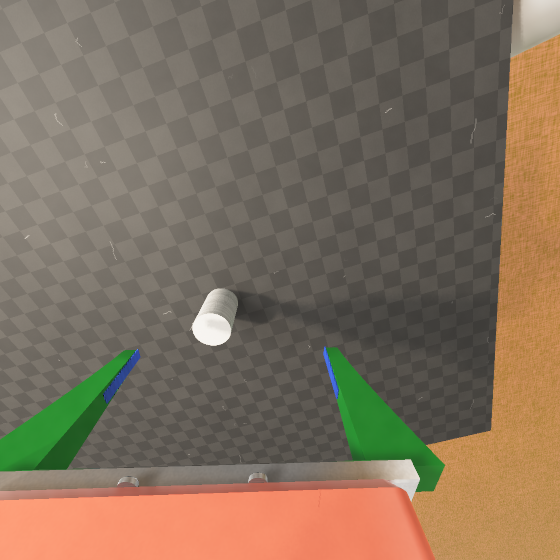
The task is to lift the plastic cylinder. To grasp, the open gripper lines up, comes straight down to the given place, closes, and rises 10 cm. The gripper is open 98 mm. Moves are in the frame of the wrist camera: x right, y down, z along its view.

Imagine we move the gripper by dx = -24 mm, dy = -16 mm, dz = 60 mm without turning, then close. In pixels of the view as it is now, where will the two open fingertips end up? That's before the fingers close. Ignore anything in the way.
[152, 308] and [279, 307]

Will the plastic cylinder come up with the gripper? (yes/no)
yes
